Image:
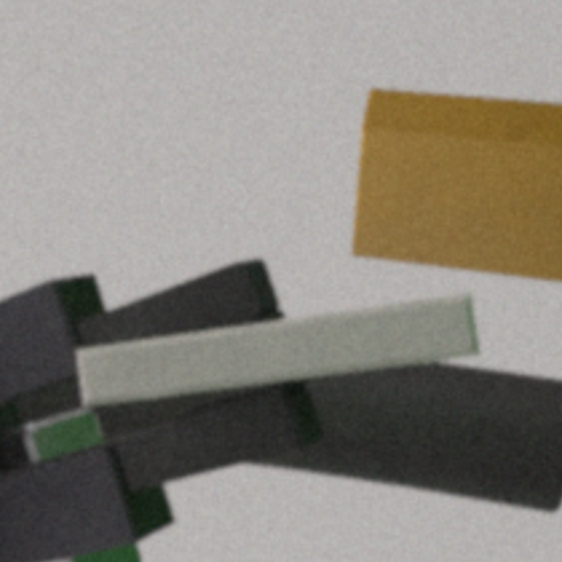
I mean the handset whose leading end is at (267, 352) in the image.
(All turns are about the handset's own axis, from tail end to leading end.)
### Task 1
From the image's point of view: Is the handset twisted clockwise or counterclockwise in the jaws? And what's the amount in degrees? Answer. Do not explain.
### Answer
Clockwise, 10°

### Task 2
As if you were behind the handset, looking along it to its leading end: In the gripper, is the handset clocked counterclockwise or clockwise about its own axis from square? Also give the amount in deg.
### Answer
Counterclockwise, 10°

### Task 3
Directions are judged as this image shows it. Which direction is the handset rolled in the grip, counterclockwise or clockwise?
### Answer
Clockwise
